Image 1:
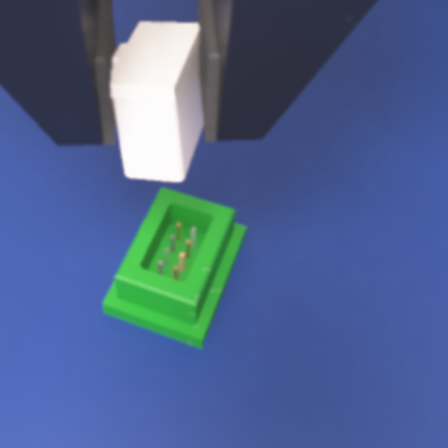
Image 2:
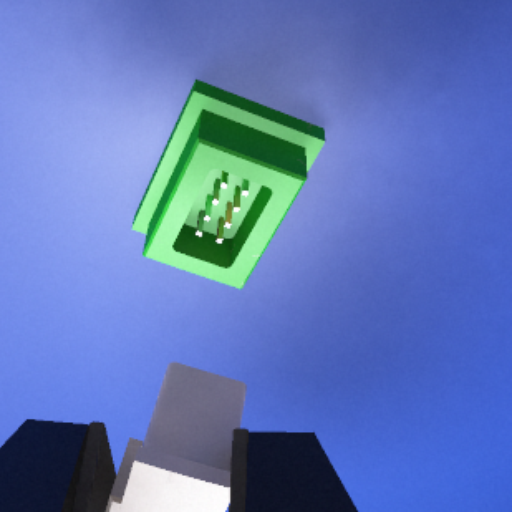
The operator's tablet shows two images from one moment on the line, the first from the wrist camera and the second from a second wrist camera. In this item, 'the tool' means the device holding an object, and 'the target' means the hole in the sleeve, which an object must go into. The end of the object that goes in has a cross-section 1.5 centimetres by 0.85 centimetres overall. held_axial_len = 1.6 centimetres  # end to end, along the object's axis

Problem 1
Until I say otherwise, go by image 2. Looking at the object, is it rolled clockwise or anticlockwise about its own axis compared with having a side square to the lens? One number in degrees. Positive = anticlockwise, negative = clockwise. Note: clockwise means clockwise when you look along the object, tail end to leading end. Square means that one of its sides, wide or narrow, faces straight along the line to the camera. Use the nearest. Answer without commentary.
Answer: -4
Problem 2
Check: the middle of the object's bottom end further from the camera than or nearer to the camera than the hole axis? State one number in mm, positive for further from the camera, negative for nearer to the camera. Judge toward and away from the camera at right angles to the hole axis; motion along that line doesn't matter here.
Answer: 4.2
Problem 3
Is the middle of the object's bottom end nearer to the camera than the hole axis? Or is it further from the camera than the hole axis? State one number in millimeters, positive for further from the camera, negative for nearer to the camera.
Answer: 4.2
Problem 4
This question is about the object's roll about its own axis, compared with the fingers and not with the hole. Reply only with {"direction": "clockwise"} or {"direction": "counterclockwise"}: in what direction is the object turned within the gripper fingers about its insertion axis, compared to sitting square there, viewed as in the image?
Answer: {"direction": "clockwise"}
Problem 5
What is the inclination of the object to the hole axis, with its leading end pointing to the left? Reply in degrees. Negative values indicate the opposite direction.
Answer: -6
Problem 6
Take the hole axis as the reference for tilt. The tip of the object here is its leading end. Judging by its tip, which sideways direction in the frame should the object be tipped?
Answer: Left
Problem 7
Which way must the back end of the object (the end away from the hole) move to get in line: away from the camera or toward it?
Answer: Away from the camera
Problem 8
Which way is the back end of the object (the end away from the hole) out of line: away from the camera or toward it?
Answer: Toward it
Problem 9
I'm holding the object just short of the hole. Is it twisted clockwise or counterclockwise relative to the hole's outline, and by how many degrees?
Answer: Counterclockwise, 8 degrees.
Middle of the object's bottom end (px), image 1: [166, 147]
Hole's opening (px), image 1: [177, 240]
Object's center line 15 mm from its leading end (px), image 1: [155, 59]
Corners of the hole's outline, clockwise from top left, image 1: [170, 202], [214, 215], [185, 283], [138, 267]
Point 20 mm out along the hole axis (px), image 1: [176, 168]
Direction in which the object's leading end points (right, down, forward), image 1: [0.10, 0.82, 0.57]
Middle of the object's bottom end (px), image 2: [192, 419]
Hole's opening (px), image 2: [221, 220]
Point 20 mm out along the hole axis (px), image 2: [211, 330]
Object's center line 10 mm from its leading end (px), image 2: [176, 485]
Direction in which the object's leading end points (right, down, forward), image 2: [0.10, -0.30, 0.95]
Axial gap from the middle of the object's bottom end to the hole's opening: 29.8 mm
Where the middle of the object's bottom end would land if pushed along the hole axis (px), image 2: [210, 244]
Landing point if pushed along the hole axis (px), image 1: [169, 260]
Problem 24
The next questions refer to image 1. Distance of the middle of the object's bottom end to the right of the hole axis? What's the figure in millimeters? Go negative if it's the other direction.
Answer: -1.5
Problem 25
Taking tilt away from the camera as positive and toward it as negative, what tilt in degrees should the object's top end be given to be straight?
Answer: -11°
